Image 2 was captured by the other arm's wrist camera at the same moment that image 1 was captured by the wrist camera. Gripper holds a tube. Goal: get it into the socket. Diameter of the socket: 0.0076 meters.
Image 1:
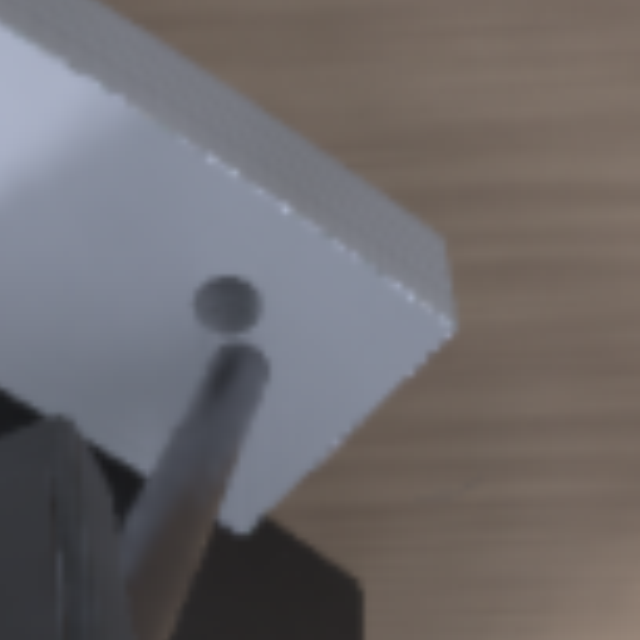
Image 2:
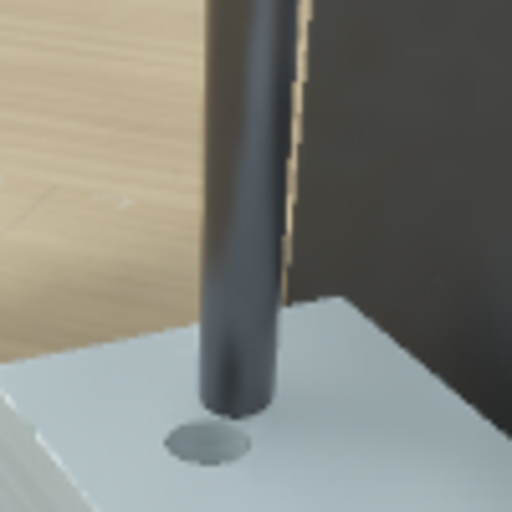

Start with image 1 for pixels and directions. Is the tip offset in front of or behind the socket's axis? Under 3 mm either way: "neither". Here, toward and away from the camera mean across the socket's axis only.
Behind
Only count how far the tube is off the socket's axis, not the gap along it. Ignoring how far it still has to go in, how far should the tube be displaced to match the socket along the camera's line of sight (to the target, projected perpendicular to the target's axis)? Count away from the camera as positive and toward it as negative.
-8 mm
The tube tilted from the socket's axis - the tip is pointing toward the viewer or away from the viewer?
Away
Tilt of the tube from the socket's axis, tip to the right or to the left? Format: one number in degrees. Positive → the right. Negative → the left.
7.2
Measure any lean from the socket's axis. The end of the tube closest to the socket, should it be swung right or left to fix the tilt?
It should be swung left.
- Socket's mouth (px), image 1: (227, 305)
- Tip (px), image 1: (238, 371)
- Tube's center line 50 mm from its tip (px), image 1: (157, 552)
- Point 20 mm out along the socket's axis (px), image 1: (223, 415)
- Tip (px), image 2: (236, 390)
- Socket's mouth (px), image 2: (207, 443)
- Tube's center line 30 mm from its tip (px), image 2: (247, 128)
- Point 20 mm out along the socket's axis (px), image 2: (220, 232)
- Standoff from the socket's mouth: 0.001 m
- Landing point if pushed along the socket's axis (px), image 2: (235, 402)
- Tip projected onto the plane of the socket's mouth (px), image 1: (239, 365)
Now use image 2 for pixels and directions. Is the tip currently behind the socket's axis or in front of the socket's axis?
Behind
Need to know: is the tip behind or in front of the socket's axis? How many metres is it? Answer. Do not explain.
Behind, 0.008 m
